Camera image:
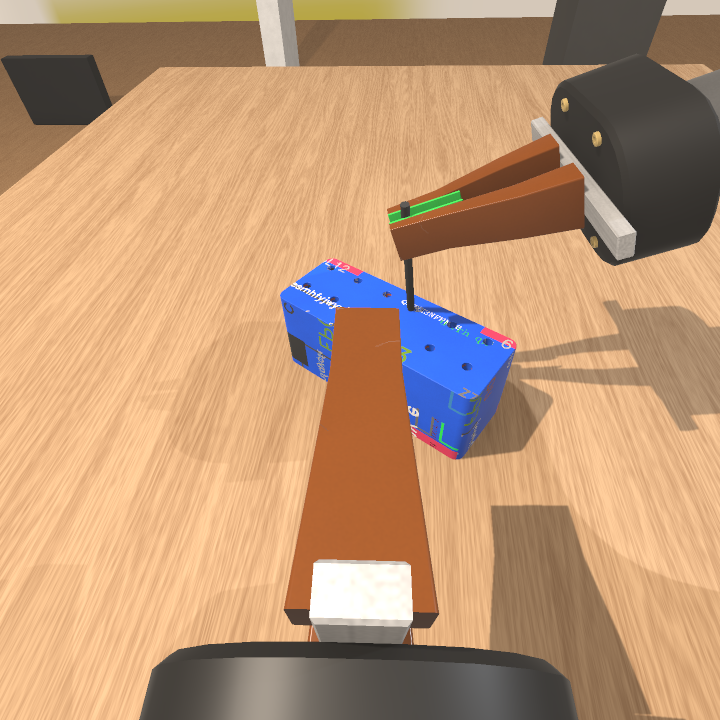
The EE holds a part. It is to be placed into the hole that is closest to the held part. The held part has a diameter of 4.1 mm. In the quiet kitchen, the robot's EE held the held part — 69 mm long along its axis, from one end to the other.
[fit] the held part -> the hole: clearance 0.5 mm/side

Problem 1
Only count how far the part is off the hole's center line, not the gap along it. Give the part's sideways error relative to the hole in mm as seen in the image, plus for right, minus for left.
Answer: -4 mm
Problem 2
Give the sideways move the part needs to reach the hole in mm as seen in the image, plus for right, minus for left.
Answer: +4 mm
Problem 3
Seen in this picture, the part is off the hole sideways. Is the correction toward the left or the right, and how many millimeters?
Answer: Toward the right, 4 mm
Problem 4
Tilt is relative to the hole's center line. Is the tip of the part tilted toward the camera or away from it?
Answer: away
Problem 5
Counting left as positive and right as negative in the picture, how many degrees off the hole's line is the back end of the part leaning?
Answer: 4.6°
